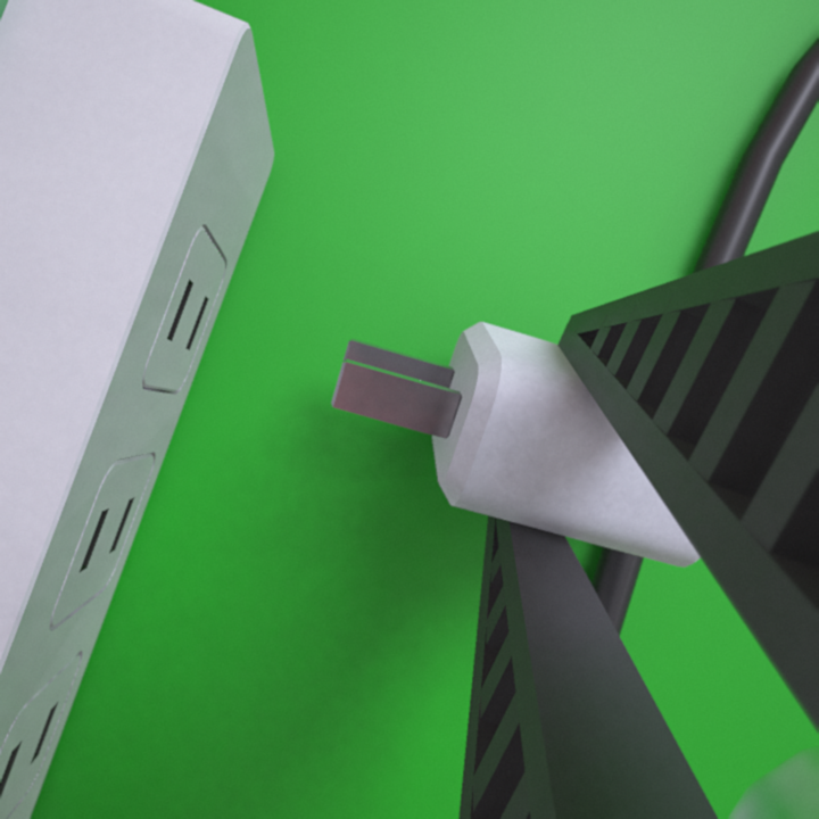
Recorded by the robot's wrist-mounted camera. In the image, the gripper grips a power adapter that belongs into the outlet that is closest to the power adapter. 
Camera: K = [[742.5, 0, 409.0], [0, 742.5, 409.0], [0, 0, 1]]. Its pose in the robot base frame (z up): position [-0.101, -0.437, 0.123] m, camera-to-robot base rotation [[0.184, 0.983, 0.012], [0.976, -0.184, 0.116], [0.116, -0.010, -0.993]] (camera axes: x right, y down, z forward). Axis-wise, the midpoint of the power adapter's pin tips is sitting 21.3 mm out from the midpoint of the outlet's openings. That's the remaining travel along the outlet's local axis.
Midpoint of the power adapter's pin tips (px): (340, 369)
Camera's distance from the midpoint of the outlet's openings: 10.4 cm
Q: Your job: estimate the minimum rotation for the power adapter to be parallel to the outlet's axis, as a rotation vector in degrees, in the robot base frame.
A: [0, 0, -4]
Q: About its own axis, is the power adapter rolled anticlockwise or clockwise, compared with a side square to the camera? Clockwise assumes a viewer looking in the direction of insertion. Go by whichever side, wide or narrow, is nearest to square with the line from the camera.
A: Anticlockwise
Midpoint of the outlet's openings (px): (189, 317)
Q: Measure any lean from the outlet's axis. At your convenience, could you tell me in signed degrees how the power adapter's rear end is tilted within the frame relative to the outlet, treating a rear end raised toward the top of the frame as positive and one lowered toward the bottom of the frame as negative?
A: +4°
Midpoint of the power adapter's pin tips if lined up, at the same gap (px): (339, 372)
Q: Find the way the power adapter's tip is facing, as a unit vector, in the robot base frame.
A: [-0.44, -0.90, -0.01]
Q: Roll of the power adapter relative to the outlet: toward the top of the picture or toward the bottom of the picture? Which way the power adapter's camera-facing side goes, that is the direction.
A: Down
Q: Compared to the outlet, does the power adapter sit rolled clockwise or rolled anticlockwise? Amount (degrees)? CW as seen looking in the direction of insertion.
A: 19° anticlockwise
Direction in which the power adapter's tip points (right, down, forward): [-0.96, -0.27, -0.10]
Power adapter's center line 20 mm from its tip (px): (478, 409)
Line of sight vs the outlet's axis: 78°
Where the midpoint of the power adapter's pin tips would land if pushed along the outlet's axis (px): (190, 315)
